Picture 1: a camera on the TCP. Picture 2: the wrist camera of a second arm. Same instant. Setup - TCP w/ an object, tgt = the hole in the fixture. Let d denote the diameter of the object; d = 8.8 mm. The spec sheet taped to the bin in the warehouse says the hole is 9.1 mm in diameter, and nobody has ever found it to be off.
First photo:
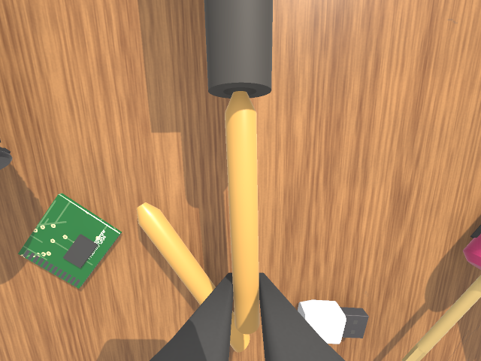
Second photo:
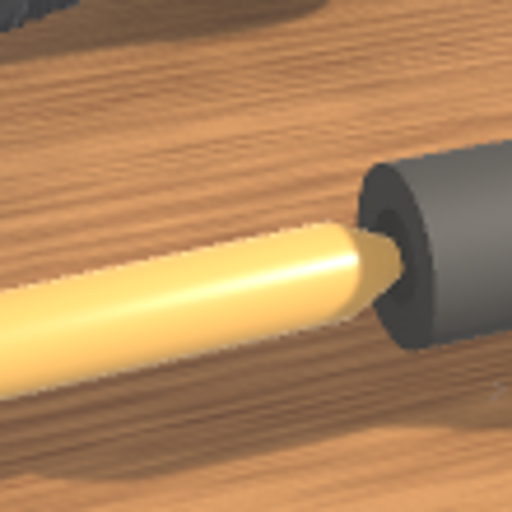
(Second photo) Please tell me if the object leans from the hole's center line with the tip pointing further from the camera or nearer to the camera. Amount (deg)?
0 degrees
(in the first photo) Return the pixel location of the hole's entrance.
(239, 91)
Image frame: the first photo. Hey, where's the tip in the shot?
(239, 92)
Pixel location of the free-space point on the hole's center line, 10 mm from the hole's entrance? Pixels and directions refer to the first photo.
(240, 130)
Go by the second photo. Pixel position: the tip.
(392, 258)
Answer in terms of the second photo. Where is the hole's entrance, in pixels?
(394, 257)
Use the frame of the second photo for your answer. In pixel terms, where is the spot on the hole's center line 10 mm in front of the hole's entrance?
(289, 278)
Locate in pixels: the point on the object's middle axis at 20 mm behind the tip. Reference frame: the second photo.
(180, 305)
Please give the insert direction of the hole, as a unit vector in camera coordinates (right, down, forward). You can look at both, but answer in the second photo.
[0.93, -0.21, 0.30]
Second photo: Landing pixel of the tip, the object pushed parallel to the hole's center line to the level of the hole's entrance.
(394, 258)
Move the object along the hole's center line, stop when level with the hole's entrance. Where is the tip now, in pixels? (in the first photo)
(239, 91)
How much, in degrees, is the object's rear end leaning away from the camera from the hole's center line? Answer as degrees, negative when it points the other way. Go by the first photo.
1
